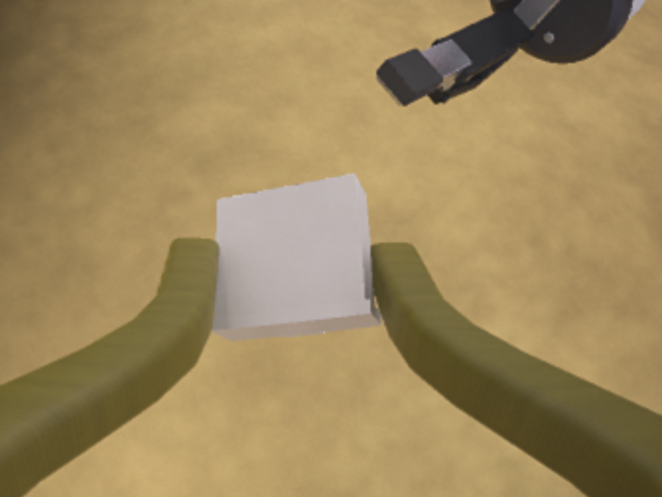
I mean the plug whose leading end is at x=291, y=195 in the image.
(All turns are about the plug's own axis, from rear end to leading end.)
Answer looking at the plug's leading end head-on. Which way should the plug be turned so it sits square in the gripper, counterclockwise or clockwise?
counterclockwise
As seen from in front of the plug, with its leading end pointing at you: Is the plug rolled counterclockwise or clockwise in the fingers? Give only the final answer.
clockwise
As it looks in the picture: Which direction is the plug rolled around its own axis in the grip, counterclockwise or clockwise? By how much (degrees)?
counterclockwise, 24°
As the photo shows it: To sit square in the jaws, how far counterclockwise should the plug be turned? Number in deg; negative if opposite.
-24
